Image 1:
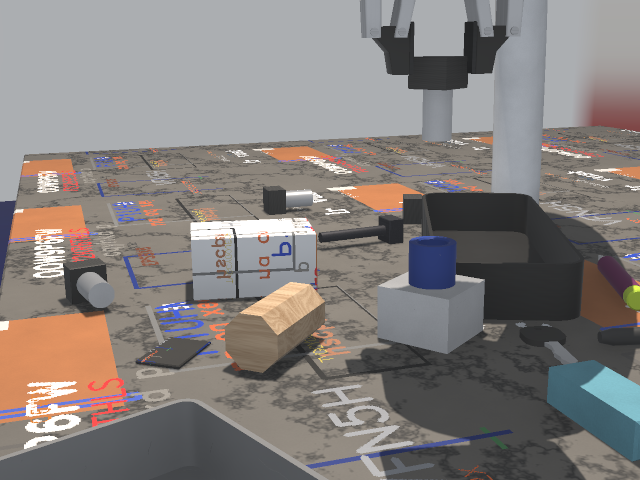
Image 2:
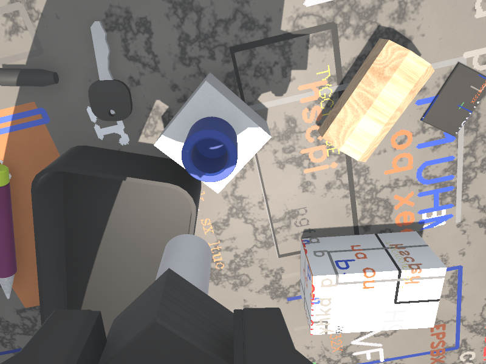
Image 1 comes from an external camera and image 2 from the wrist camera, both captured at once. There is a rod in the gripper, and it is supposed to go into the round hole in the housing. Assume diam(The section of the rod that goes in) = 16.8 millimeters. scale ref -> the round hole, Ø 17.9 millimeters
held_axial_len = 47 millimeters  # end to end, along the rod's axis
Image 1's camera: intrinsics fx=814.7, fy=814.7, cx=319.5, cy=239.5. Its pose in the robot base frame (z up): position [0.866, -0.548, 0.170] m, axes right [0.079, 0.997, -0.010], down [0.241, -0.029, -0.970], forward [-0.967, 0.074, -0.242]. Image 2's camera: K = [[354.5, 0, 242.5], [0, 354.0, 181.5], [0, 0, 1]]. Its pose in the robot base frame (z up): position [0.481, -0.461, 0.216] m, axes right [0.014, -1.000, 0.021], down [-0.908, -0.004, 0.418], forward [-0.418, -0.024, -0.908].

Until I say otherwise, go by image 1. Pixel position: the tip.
(436, 139)
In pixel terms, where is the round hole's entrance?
(432, 241)
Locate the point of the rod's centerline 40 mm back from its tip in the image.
(438, 68)
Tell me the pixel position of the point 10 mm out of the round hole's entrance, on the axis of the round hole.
(433, 224)
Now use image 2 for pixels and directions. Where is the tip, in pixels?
(188, 254)
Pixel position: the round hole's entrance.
(209, 157)
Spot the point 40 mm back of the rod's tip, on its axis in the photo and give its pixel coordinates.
(169, 349)
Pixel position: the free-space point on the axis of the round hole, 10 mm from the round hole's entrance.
(208, 164)
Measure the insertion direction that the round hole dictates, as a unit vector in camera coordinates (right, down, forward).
[-0.02, -0.42, 0.91]
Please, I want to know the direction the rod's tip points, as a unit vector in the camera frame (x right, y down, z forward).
[-0.02, -0.42, 0.91]
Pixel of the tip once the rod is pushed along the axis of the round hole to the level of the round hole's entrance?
(201, 186)
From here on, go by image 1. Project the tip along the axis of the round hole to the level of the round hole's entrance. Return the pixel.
(434, 234)
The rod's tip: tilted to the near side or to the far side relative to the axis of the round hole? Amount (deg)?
0°
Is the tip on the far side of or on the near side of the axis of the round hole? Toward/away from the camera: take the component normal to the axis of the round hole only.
Far side
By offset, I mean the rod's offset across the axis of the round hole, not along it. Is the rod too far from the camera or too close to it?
Too far from the camera, by 16.1 mm.
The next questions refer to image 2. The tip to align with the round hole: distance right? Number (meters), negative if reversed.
0.0011
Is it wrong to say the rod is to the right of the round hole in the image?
Yes
